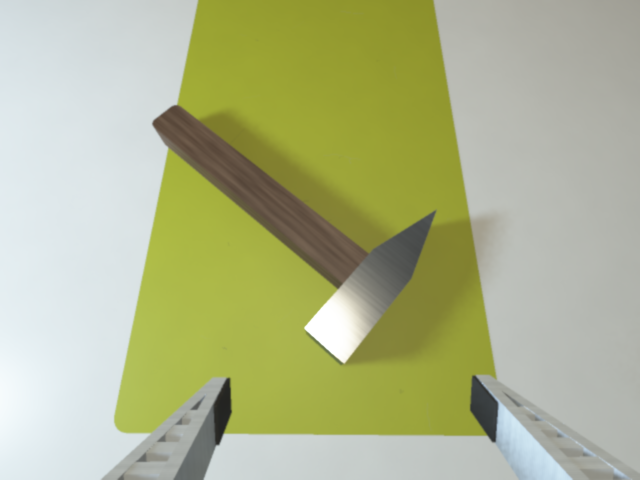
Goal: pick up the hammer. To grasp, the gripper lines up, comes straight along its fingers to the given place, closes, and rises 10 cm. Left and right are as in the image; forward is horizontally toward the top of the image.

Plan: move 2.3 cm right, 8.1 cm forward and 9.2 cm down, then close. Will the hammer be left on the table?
Yes.

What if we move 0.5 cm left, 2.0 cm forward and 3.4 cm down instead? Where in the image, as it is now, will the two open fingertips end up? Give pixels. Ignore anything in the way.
(242, 340) and (418, 338)

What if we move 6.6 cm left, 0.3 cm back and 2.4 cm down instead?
(64, 402) and (265, 400)

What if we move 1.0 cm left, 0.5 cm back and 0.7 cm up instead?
(188, 416) and (448, 414)

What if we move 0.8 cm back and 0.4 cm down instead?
(231, 423) and (469, 420)

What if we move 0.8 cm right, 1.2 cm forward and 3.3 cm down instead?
(271, 359) and (451, 357)

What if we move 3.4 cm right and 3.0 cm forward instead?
(341, 297) and (557, 295)

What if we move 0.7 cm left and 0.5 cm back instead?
(206, 414) and (450, 411)
